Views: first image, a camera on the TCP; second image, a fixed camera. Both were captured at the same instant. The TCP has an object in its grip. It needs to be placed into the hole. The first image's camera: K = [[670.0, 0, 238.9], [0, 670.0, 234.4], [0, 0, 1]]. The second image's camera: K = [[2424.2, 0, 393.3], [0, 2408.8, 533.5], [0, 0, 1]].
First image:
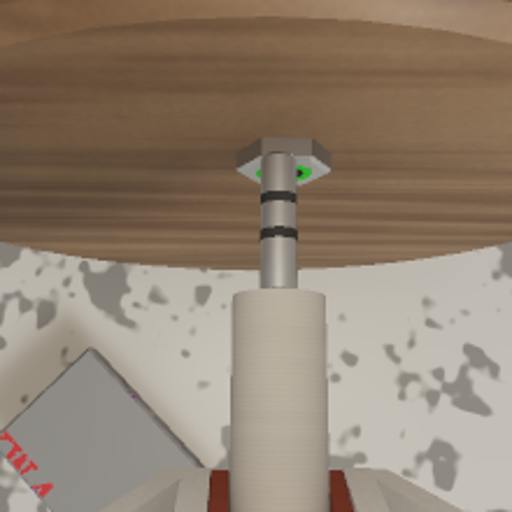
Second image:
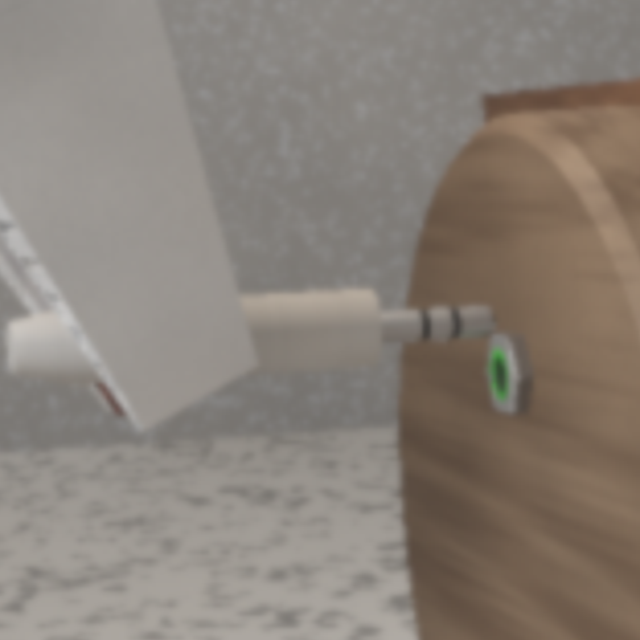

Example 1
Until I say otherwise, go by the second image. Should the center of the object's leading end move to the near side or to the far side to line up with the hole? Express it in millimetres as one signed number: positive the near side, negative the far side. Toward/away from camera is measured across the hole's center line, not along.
+0.4

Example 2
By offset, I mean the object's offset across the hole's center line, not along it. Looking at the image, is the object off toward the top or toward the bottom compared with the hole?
It's off toward the top of the image.

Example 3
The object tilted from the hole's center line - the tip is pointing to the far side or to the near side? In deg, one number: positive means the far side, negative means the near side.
0

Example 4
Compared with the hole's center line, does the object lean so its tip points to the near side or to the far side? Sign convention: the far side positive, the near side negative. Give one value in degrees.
0

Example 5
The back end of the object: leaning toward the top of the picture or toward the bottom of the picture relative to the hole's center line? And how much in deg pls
2° up
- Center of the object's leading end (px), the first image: (278, 155)
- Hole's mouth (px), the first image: (284, 173)
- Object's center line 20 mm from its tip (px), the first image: (279, 362)
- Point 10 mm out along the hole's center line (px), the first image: (285, 265)
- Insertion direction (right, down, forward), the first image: [0.01, -0.97, 0.23]
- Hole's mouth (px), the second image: (499, 374)
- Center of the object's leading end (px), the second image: (492, 321)
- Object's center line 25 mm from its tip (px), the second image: (274, 333)
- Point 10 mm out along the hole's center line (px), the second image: (414, 382)
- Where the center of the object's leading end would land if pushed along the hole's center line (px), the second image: (494, 320)
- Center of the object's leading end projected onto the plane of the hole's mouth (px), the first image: (278, 153)

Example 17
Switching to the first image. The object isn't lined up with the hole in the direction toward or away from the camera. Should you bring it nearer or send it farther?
Farther

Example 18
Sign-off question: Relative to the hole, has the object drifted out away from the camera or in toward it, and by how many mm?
In toward the camera, 6.0 mm
